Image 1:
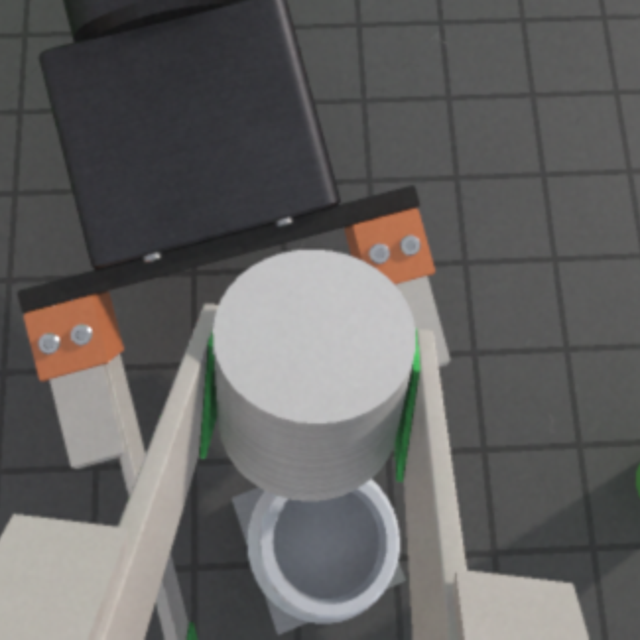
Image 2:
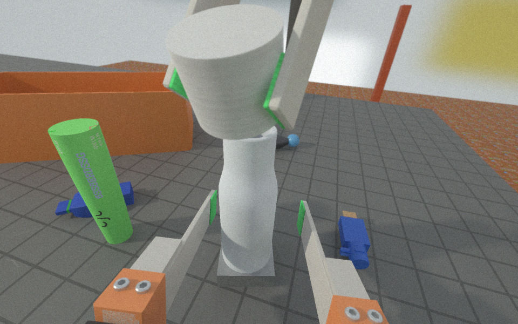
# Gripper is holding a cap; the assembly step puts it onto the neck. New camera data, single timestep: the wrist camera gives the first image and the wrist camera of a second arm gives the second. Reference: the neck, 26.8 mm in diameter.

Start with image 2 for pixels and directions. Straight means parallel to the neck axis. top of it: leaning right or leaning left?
left
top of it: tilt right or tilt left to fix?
right
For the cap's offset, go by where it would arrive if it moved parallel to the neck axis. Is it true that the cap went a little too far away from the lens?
No
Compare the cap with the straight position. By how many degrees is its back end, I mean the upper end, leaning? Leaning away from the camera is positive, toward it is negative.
-20°
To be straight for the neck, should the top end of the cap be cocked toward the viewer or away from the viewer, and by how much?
Away from the viewer, 20°
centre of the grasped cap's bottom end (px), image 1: (308, 415)
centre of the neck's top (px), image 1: (329, 541)
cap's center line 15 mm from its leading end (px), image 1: (311, 372)
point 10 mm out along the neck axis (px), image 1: (331, 541)
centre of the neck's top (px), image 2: (250, 128)
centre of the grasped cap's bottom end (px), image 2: (240, 108)
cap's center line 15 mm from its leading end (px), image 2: (232, 70)
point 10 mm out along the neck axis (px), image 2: (250, 108)
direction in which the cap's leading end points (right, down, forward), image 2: [0.11, 0.60, 0.79]
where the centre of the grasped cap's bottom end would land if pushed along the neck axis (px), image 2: (240, 149)
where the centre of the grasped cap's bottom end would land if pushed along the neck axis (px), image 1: (307, 425)
